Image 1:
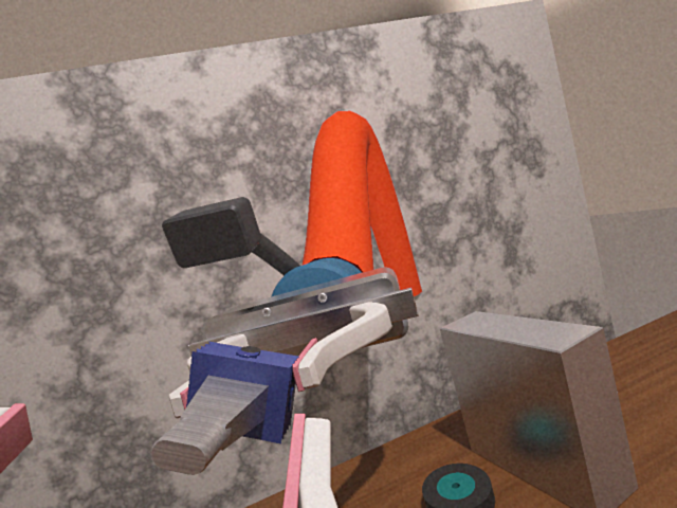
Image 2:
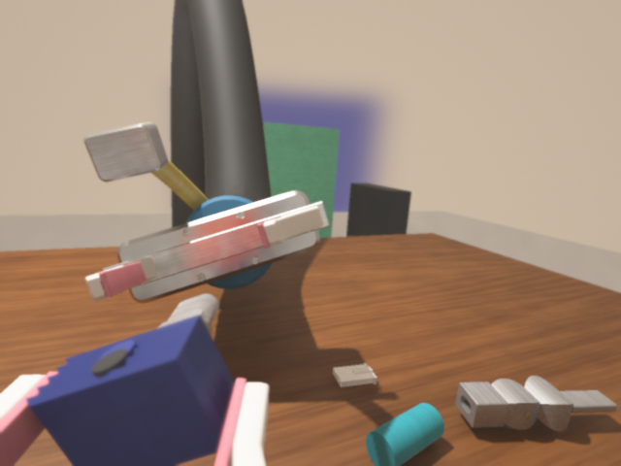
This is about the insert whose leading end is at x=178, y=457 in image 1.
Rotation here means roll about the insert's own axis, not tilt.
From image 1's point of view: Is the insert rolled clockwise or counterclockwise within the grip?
Clockwise
